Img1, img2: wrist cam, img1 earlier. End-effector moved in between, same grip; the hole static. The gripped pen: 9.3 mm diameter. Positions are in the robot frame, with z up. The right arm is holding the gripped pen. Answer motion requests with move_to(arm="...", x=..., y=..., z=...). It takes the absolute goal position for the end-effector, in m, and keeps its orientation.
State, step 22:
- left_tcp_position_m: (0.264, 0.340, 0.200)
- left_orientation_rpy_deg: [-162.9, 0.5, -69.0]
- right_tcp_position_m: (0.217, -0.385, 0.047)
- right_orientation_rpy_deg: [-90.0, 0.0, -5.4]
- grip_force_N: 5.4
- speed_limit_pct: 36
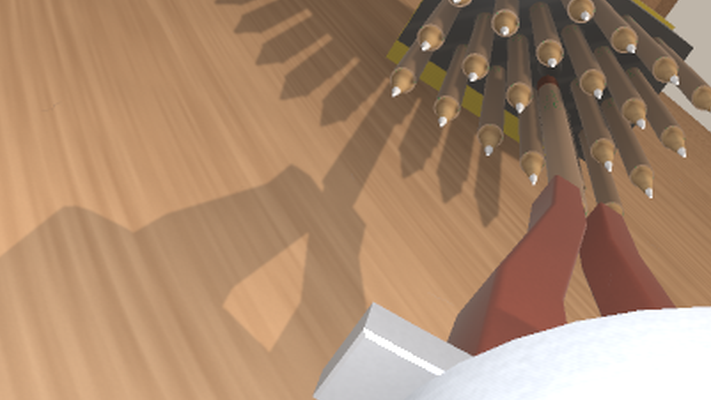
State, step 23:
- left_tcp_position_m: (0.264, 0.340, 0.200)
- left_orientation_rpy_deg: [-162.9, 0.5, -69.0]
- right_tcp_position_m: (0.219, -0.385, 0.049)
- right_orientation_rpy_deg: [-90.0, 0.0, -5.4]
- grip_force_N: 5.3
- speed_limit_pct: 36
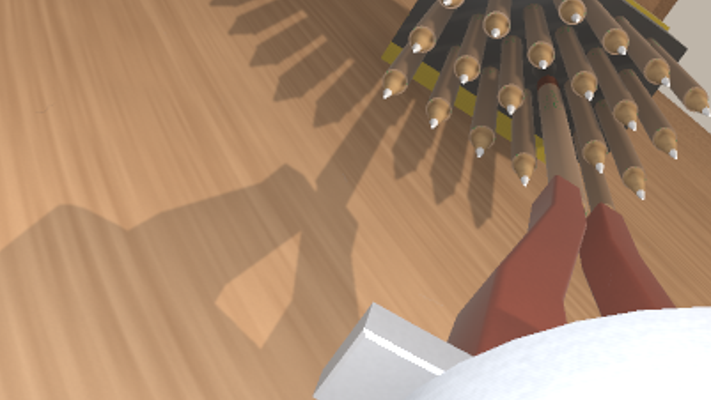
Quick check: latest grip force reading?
5.3 N

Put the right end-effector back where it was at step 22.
move_to(arm="right", x=0.217, y=-0.385, z=0.047)
